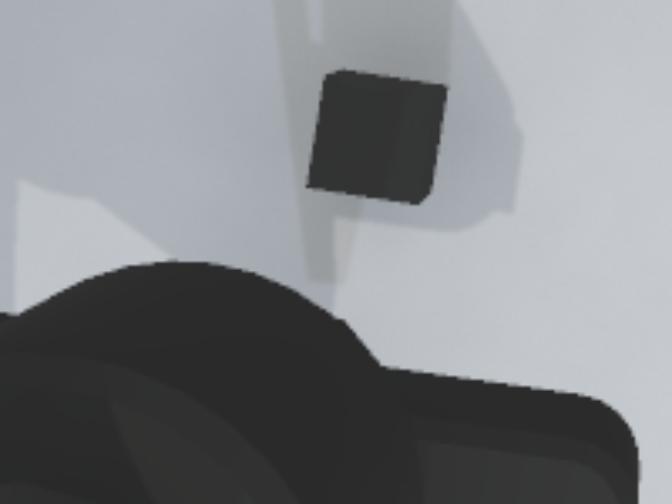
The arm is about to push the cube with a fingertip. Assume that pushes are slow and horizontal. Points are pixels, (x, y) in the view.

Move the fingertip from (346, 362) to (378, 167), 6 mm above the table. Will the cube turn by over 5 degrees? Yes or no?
No
